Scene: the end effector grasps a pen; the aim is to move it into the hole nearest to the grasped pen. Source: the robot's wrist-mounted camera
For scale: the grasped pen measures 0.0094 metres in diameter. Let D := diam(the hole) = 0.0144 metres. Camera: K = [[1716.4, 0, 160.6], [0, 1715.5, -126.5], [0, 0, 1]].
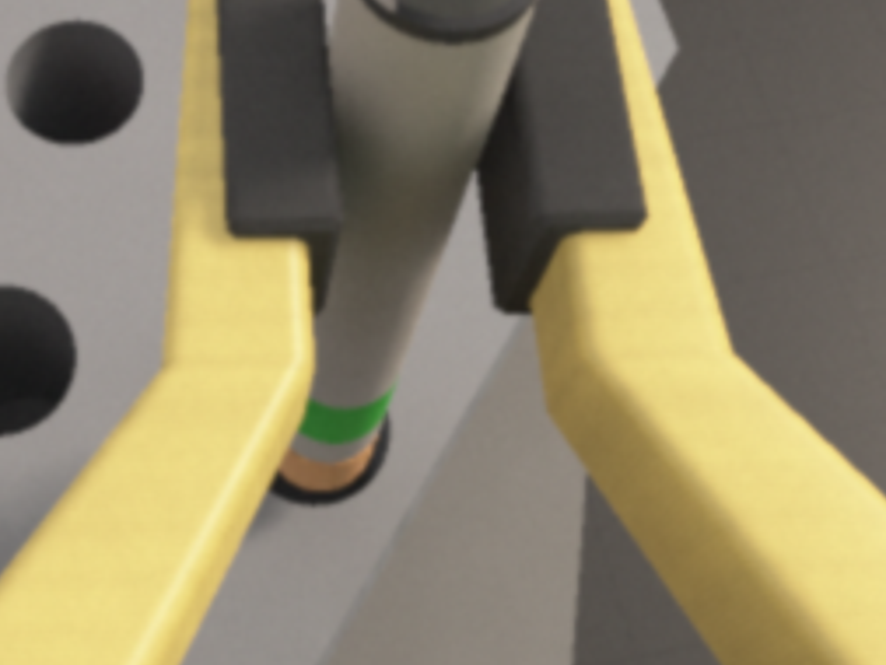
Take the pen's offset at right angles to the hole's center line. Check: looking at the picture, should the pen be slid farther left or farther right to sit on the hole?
Farther left
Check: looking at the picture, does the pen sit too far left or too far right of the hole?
Too far right
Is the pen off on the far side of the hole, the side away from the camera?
No
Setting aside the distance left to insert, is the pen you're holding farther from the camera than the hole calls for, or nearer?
Nearer
